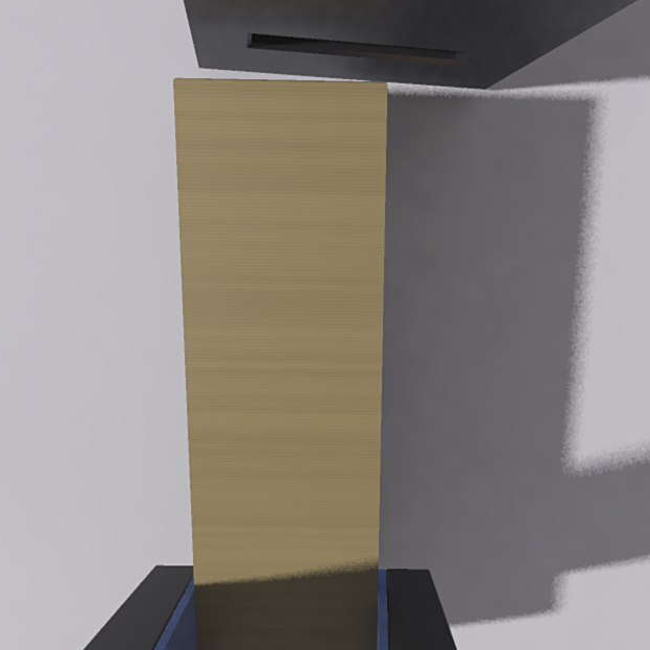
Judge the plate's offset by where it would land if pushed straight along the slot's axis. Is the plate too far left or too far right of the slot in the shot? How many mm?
Left, 8 mm

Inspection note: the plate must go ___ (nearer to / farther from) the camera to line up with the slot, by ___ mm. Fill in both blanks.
Farther from, 1 mm

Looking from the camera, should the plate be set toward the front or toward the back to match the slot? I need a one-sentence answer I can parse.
It should be set toward the back.
